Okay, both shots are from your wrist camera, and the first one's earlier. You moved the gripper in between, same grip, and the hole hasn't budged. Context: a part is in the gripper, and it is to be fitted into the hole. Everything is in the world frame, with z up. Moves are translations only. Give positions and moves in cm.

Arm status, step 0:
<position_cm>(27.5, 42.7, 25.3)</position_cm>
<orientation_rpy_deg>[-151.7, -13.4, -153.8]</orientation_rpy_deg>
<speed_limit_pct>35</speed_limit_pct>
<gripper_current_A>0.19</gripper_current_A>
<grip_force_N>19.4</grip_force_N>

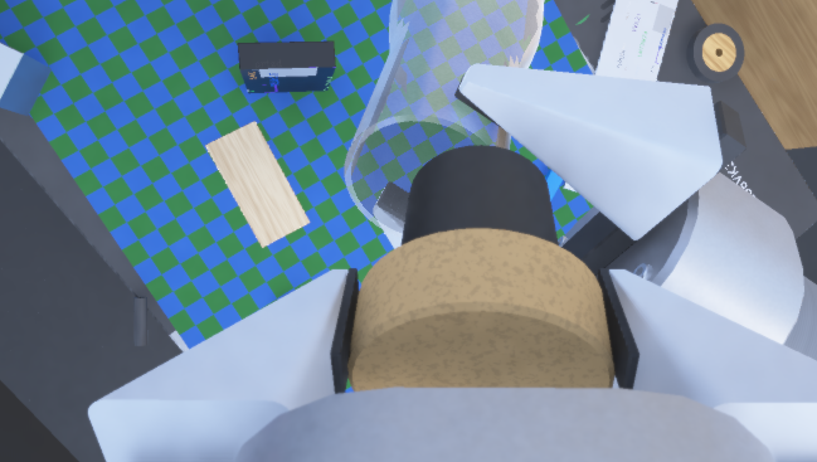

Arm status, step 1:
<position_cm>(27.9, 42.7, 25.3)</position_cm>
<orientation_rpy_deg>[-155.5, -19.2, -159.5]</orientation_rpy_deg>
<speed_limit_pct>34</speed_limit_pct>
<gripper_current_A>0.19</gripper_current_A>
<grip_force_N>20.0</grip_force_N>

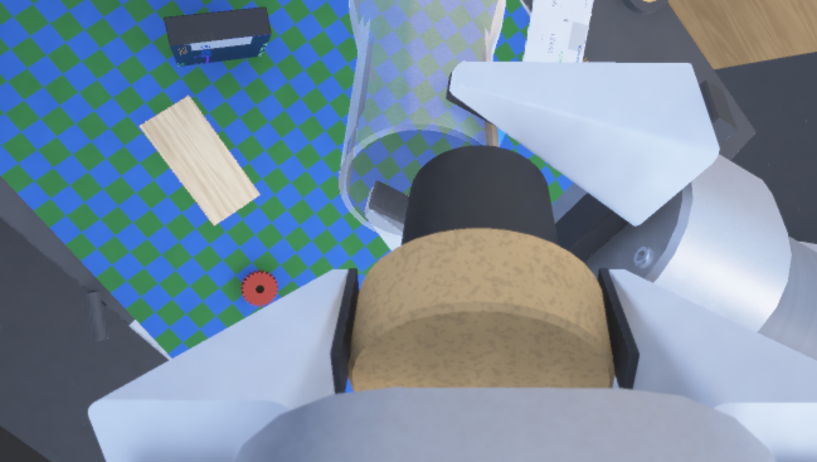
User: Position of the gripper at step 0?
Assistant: (27.5, 42.7, 25.3)
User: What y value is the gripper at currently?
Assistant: 42.7
